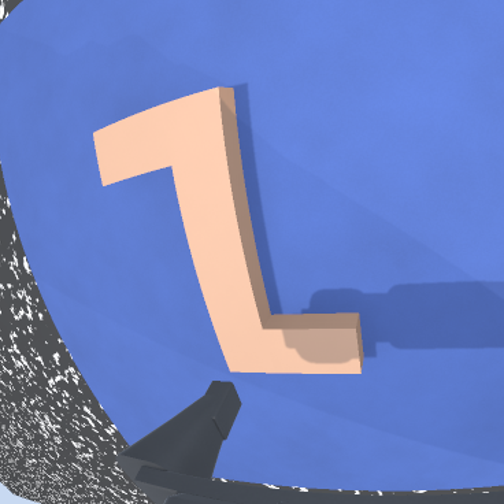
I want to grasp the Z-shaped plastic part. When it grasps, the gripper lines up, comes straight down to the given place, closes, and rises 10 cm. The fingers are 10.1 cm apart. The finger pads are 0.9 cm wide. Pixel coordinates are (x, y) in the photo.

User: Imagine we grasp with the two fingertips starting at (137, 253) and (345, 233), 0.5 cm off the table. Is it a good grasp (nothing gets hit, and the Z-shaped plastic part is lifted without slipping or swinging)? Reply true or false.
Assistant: true
